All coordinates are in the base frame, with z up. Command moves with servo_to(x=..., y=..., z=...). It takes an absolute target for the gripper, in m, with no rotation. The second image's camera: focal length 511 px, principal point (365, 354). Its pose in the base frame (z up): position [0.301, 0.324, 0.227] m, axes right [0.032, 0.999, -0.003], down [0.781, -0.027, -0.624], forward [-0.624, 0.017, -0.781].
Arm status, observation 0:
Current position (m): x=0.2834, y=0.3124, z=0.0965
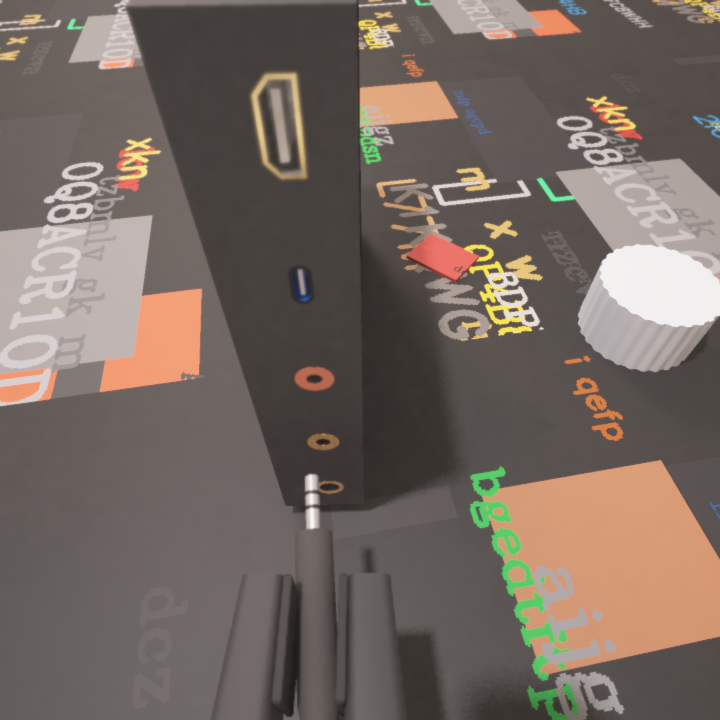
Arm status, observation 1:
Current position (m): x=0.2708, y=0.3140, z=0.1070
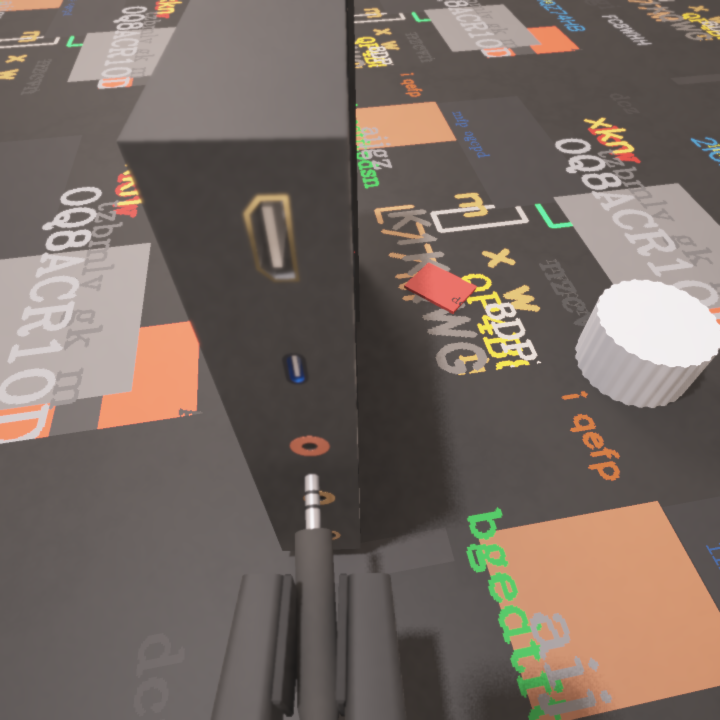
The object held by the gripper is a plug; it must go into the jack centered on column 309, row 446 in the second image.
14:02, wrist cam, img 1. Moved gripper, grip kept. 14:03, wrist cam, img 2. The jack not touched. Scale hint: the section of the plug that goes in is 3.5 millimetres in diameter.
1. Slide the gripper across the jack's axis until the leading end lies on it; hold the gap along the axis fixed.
servo_to(x=0.2708, y=0.3139, z=0.1133)
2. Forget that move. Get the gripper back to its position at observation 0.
servo_to(x=0.2834, y=0.3124, z=0.0965)
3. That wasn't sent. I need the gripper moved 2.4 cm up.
servo_to(x=0.2708, y=0.3140, z=0.1310)
